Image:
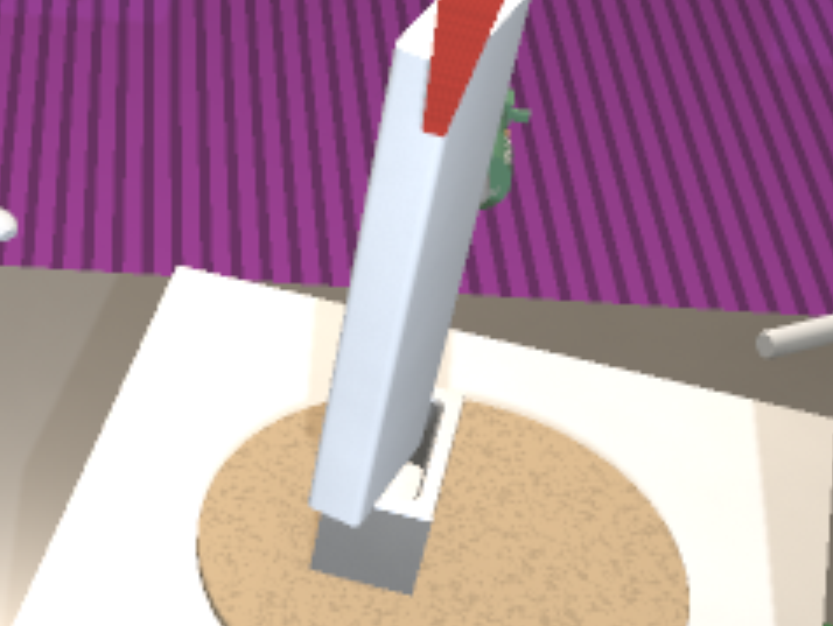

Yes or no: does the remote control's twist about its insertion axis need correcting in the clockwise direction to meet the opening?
No
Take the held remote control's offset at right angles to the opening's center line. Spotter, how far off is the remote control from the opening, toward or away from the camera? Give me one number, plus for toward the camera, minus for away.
+14.9 mm
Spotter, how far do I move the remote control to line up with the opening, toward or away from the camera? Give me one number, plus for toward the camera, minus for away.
-14.9 mm
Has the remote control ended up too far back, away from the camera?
No
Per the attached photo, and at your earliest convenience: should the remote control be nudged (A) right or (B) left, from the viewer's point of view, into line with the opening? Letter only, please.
A
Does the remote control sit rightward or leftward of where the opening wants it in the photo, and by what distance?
Leftward, 6.2 mm
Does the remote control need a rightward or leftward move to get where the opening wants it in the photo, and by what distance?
Rightward, 6.2 mm
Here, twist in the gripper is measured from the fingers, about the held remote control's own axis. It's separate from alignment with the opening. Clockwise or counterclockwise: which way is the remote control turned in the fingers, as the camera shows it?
clockwise
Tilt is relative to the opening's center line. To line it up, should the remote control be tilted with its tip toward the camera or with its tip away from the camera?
Tilt it 2° with its tip toward the camera.
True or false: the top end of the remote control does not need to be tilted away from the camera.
False
